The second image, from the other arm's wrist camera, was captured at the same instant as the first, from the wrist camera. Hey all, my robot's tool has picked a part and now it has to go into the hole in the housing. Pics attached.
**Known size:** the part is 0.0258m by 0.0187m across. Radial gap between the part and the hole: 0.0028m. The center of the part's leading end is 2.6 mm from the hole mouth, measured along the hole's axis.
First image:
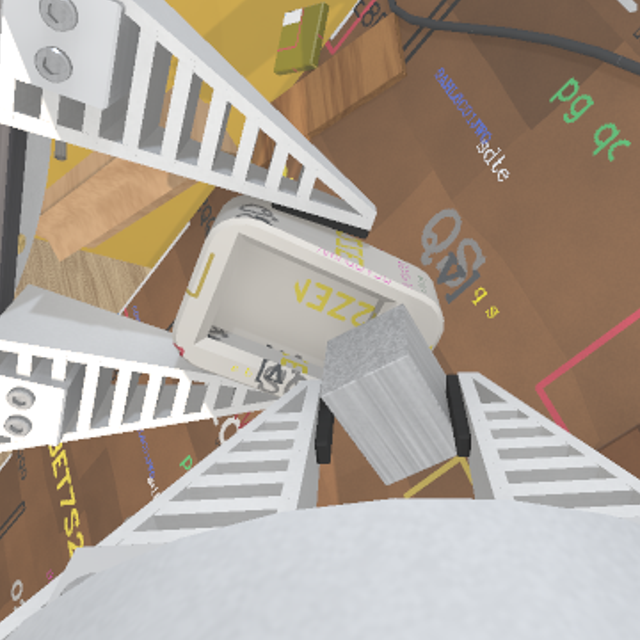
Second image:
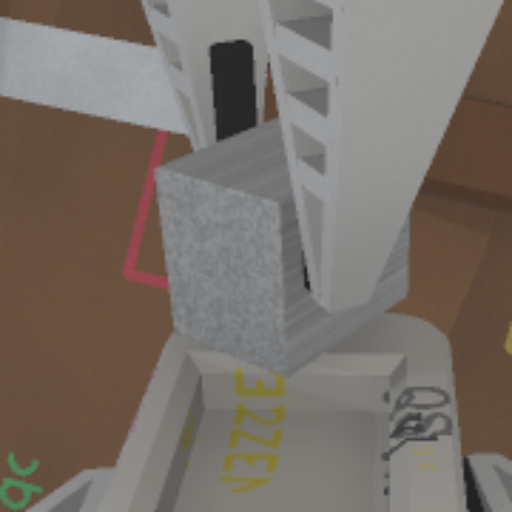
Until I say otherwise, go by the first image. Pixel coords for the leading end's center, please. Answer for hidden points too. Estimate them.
(393, 366)
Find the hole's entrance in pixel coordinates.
(295, 323)
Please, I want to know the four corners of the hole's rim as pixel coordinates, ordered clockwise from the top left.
(244, 245), (385, 306), (337, 391), (205, 341)
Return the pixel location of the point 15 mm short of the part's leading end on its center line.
(395, 404)
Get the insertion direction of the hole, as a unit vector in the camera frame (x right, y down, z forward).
[-0.09, -0.54, 0.83]
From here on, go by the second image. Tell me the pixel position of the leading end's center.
(294, 315)
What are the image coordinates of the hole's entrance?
(283, 425)
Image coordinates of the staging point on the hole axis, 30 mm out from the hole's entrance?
(270, 164)
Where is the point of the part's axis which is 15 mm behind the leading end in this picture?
(289, 207)
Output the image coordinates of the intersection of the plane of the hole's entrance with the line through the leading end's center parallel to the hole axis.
(295, 332)
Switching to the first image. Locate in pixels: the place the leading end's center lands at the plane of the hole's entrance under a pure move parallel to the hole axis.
(392, 360)
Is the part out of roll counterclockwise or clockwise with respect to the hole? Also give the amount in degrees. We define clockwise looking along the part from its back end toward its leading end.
Clockwise, 34.1°
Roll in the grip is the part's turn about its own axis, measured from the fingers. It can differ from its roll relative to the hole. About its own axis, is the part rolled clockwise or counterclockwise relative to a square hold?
Counterclockwise
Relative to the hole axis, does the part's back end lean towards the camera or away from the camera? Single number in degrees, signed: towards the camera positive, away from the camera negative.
1.1
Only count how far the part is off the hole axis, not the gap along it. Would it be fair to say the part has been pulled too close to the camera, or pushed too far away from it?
pushed
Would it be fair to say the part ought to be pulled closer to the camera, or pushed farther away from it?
pulled
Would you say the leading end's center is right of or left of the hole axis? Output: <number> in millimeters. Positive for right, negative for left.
21
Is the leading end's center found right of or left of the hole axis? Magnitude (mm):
Right, 21 mm
